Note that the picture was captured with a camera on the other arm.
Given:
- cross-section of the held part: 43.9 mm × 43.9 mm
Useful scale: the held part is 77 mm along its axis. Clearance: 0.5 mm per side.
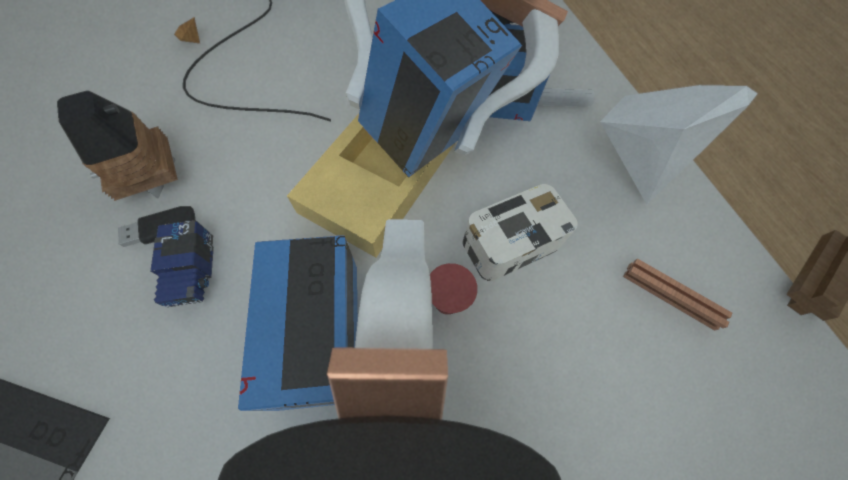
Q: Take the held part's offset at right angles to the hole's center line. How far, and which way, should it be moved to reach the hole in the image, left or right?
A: 14.2 mm left
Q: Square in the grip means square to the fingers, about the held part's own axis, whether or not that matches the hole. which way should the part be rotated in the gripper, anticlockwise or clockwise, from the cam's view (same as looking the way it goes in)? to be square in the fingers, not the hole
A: anticlockwise
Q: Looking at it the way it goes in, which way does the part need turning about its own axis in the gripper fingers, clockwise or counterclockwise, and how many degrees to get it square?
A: 29° counterclockwise
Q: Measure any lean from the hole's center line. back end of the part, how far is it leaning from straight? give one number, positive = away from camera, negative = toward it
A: -9°
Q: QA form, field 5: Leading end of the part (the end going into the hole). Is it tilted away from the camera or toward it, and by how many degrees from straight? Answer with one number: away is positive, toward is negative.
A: 9°
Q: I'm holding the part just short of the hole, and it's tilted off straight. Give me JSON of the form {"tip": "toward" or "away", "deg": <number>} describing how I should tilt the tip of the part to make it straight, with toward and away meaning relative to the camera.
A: {"tip": "toward", "deg": 9}
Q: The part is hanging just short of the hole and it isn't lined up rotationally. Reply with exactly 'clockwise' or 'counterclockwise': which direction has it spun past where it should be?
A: clockwise
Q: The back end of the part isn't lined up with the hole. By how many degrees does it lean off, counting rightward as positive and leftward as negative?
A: +13°
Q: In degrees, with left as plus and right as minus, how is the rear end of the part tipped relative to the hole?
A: -13°
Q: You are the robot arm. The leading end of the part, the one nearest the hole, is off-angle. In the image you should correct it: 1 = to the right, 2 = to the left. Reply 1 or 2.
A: 1
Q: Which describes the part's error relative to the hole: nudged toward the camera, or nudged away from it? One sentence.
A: It's nudged toward the camera.
